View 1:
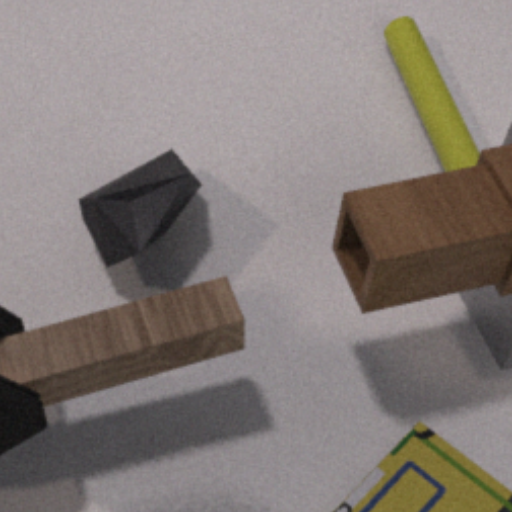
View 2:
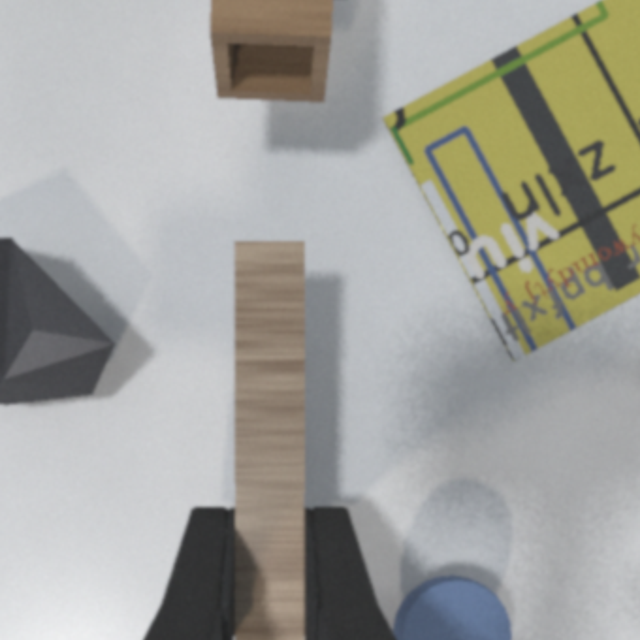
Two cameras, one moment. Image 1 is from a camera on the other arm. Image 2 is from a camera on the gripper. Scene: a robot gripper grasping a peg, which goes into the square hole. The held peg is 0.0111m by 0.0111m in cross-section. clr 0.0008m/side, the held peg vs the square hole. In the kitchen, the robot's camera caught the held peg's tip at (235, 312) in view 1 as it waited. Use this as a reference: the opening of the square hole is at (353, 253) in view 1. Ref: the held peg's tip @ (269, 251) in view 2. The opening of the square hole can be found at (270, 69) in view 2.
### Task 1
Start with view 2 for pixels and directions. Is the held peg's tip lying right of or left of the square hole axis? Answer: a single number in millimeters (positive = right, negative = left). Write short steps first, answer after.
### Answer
Tip at (269, 251), square hole at (270, 69)
Gap along the axis ≈ 23.8 mm
Pushed straight in, it lands at (275, 106)
Its miss has a component of 6.2 px right
Scale that way ≈ 6.32 px/mm
Offset = 6.2 / 6.32 = 1.0 mm
So: 1.0
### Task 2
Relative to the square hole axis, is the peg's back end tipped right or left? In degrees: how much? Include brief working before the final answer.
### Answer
Tip at (269, 251)
50 mm back along its center line: (269, 556)
If it were straight, that would be at (257, 556)
The difference has a component of 12.3 px right
At about 6.05 px/mm, that's 12.3 / 6.05 = 2.0 mm
Its back end leans asin(2.0 / 50) = 2° that way, so its tip points left
So: Right, 2°
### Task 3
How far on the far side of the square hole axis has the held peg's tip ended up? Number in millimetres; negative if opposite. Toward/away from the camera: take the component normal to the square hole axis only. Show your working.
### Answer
View 2: tip at (269, 251), square hole at (270, 69)
View 1: tip at (235, 312), square hole at (353, 253)
Let g be the gap along the axis, d the offset away from view 2's camera, and s the offset to the right in view 2
s ≈ 1.0 mm
In view 2 it looks 25.9 mm out along the axis: 0.87 g + 0.5 d = 25.9
In view 1 it looks 6.7 mm across the axis (down is positive): 0.56 d + 0.83 s = 6.7
Solving: g = 23.7 mm, d = 10.5 mm
So: 10.5
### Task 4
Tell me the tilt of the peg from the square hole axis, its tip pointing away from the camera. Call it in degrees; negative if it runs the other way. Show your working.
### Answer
If it were straight, the peg would be seen about 70° from end-on
It's seen about 73° from end-on
Its back end leans 73 - 70 = 3° farther from the camera, so its tip points closer to the camera
So: -3
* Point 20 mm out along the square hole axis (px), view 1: (255, 274)
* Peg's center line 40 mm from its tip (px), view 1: (43, 367)
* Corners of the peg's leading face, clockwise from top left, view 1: (226, 275), (244, 319), (244, 349), (226, 306)
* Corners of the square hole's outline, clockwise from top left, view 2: (227, 42), (314, 46), (310, 94), (231, 91)
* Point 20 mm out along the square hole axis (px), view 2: (265, 200)
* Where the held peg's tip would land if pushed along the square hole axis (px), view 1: (346, 288)
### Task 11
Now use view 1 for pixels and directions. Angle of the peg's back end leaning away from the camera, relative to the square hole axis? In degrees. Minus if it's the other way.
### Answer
1
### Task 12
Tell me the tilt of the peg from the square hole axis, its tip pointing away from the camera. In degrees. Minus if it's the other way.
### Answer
-1
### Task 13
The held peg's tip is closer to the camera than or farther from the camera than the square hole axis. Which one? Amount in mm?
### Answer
Farther, 8.3 mm
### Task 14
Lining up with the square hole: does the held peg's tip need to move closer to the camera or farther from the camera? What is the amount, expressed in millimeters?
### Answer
Closer, 8.3 mm
